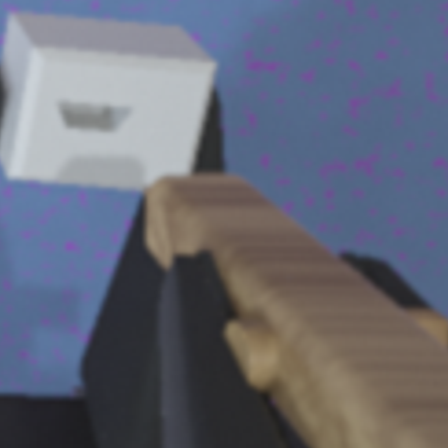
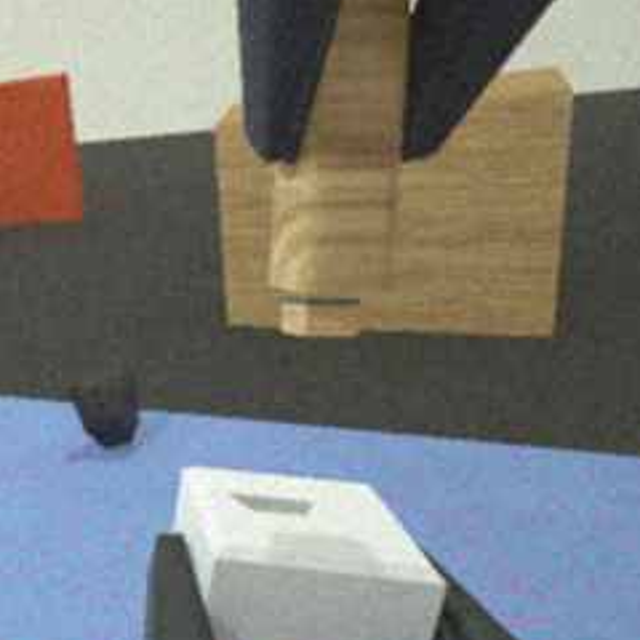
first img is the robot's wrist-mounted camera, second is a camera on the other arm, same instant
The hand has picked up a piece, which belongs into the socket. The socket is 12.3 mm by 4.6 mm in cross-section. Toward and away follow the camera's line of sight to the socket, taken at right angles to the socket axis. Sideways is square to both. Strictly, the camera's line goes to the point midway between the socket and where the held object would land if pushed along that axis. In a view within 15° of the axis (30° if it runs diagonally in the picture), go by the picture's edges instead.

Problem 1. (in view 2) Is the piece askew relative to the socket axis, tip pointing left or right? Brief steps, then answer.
Tip at (325, 333)
30 mm back along its center line: (338, 111)
If it were straight, that would be at (370, 111)
The difference has a component of 32.5 px left
At about 8.94 px/mm, that's 32.5 / 8.94 = 3.6 mm
Its back end leans asin(3.6 / 30) = 7° that way, so its tip points right
=> right
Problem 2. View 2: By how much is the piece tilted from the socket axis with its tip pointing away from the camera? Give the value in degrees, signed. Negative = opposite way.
-8
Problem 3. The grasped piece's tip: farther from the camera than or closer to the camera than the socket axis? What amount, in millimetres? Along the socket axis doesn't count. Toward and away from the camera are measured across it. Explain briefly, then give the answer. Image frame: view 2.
View 2: tip at (325, 333), socket at (273, 505)
View 1: tip at (181, 198), socket at (92, 117)
Let g be the gap along the axis, d the offset away from view 2's camera, and s the offset to the right in view 2
s ≈ 2.1 mm
In view 2 it looks 24.5 mm out along the axis: 0.88 g + 0.48 d = 24.5
In view 1 it looks 3.6 mm across the axis (right is positive): 0.87 d + 0.49 s = 3.6
Solving: g = 26.2 mm, d = 3.0 mm
=> farther, 3.0 mm
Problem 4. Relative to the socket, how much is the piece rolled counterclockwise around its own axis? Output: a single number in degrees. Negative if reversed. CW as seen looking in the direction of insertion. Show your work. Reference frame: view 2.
Across its tip, its midline runs from (289, 333) to (360, 333)
Matched to the socket, that would run from (288, 333) to (362, 334)
So it's rolled about 7° counterclockwise
=> 7
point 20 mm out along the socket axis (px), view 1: (138, 184)
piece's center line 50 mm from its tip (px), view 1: (389, 409)
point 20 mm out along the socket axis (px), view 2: (298, 379)
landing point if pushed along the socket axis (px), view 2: (291, 499)
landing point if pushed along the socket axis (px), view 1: (114, 107)
